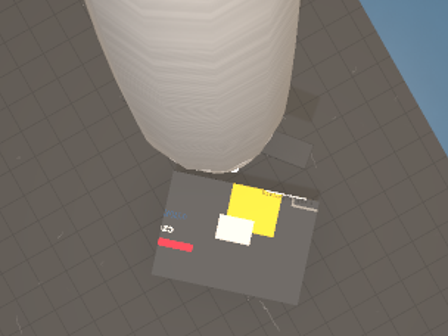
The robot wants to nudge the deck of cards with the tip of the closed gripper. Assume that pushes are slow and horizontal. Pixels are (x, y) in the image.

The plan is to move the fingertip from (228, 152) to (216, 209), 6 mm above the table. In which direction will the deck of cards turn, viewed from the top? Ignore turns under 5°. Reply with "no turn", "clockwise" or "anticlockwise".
anticlockwise
